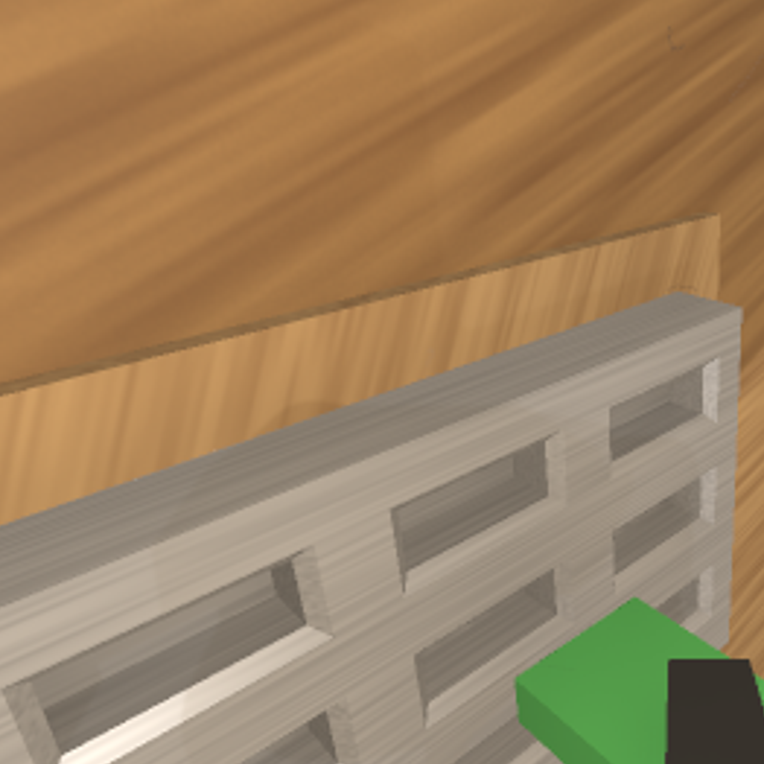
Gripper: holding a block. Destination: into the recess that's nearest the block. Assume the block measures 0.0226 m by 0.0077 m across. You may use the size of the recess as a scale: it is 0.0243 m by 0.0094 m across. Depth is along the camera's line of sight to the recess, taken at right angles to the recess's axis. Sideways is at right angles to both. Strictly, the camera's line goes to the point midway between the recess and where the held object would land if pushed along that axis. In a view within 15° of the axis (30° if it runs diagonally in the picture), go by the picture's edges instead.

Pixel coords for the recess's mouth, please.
[502, 637]
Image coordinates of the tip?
[579, 654]
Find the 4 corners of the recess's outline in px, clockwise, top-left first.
[428, 658], [562, 573], [565, 620], [436, 710]
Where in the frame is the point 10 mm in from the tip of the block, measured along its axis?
[627, 692]
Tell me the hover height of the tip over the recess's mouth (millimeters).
11.4
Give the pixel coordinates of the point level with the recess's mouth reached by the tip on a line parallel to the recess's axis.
[528, 618]
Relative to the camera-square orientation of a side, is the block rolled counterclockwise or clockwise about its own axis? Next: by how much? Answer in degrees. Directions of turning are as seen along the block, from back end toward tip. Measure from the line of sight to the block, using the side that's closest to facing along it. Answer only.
34 degrees clockwise
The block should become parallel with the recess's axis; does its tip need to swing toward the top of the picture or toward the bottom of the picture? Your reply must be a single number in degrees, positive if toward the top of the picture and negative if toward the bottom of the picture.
-2
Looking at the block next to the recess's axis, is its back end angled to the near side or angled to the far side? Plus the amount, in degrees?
1 degree to the near side
